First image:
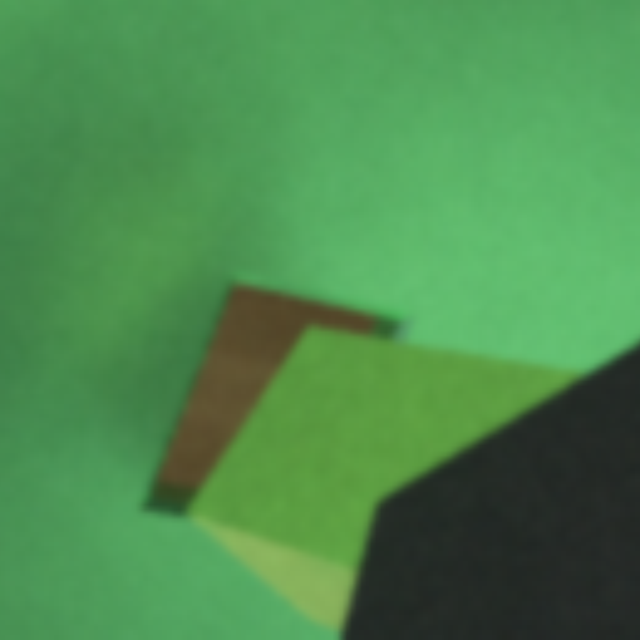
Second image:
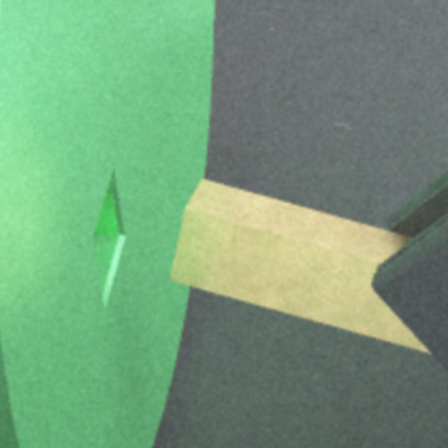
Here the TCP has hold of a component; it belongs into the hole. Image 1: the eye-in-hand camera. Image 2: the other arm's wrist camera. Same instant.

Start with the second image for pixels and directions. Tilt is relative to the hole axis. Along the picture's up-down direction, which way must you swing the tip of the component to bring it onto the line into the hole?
Downward

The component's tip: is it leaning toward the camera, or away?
toward

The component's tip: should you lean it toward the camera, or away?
away

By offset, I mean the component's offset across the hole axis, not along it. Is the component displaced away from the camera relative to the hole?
Yes

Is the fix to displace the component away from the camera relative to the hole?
No

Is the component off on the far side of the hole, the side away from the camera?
Yes

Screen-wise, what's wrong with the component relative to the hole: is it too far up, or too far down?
It's too far up on the screen.
